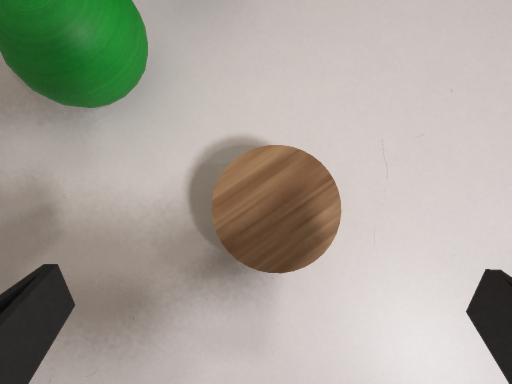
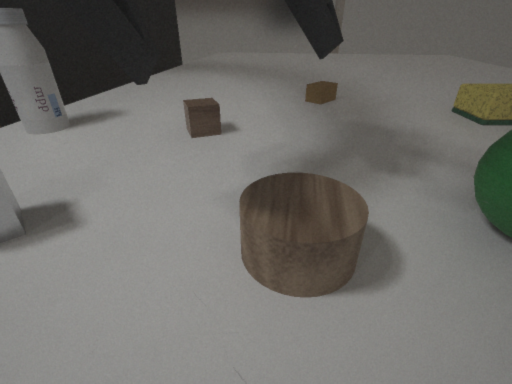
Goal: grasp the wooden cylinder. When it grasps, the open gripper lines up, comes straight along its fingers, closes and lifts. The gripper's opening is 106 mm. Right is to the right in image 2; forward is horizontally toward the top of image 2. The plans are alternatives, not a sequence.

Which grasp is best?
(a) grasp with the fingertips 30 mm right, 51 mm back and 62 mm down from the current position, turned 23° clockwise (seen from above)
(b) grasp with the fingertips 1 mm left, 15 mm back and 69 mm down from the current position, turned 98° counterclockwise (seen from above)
(b)

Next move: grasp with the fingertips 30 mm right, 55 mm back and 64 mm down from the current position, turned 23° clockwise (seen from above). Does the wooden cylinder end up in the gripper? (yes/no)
no

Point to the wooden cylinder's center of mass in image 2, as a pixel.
[299, 227]

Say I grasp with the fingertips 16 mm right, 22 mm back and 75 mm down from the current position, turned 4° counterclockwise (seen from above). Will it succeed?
Yes.

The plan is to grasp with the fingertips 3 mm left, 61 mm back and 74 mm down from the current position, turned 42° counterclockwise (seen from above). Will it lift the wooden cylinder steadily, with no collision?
No
